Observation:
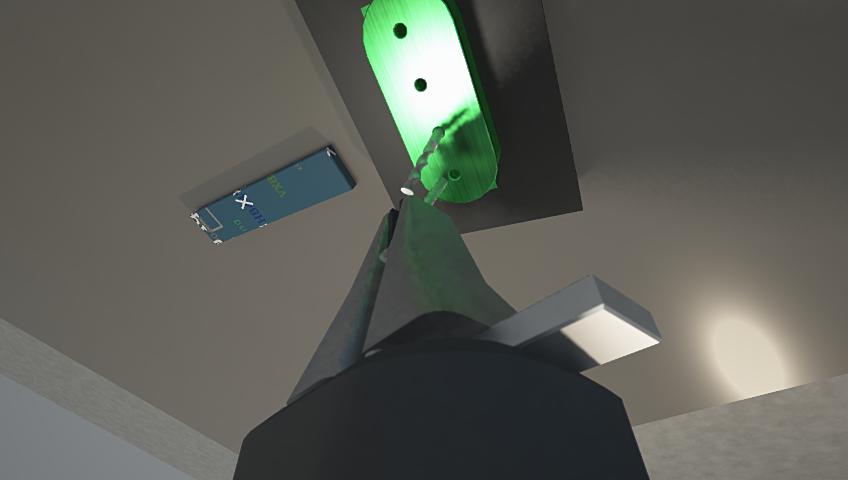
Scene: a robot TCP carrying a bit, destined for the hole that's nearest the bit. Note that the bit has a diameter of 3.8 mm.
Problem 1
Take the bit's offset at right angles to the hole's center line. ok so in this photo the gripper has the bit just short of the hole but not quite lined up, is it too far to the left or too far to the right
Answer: too far to the left

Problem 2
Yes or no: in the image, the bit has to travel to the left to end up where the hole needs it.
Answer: No

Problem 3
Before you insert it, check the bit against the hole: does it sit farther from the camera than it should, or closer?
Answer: Farther

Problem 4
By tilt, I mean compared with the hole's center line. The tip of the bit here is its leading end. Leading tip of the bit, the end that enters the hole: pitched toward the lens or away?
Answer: Away

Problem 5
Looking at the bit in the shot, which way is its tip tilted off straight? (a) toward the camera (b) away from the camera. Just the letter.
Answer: b

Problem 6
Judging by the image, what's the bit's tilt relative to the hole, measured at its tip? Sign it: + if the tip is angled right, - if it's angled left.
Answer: 6°

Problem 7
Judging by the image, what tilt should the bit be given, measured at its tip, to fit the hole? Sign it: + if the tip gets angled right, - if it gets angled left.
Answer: -6°
